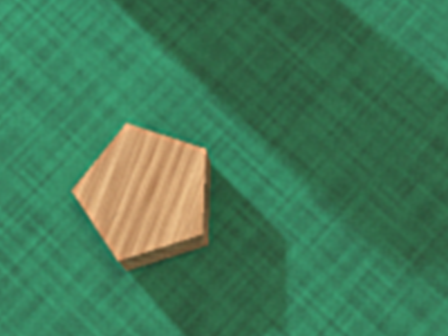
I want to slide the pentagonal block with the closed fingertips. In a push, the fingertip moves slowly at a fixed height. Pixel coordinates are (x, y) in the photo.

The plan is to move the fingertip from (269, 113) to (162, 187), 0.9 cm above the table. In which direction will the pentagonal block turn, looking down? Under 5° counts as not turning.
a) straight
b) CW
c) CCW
a
